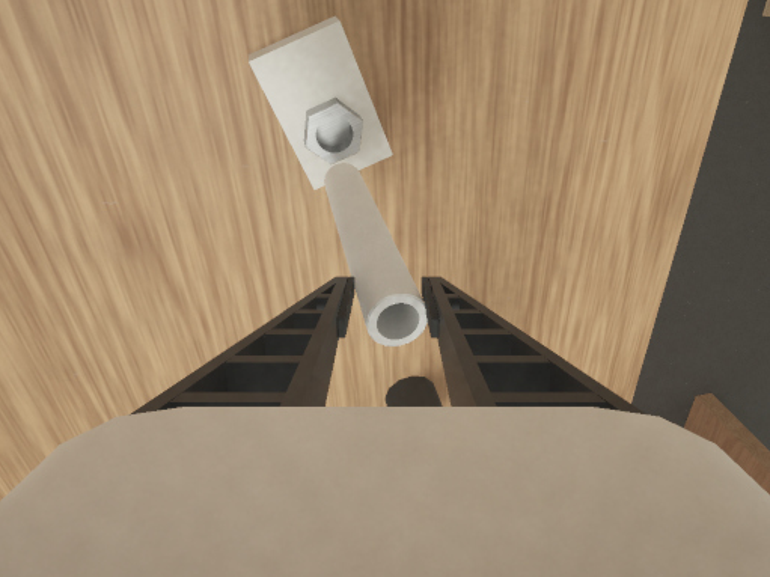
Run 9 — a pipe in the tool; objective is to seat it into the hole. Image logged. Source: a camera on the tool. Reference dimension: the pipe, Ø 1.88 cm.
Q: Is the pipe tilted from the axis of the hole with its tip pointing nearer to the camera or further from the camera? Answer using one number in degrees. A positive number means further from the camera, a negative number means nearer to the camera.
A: +3

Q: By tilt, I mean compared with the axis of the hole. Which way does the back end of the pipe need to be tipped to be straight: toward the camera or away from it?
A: The back end needs to be tipped away from the camera.

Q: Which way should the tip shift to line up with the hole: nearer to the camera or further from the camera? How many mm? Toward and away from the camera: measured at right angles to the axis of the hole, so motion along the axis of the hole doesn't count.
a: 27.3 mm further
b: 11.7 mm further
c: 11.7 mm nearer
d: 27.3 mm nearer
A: c

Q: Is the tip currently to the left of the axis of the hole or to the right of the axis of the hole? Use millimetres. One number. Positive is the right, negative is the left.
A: -4.2

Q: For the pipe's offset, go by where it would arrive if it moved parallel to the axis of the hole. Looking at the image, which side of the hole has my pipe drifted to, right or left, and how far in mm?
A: Left, 4.2 mm

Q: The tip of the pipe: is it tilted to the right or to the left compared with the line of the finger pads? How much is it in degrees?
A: left, 12 degrees

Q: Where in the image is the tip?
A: (343, 181)

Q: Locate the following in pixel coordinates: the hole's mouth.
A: (334, 135)

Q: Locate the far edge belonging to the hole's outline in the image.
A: (340, 151)

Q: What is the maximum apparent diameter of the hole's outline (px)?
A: 38 px

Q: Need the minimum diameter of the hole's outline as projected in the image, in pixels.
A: 36 px

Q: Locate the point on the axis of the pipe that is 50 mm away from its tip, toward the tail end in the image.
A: (359, 222)

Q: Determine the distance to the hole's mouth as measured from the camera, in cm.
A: 28.8 cm

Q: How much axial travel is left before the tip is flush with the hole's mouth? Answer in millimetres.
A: 33.9 mm

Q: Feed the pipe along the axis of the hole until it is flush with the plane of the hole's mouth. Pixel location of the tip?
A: (334, 156)

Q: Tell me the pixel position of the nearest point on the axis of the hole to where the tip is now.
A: (343, 157)

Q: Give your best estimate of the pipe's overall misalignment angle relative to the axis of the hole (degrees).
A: 3 degrees
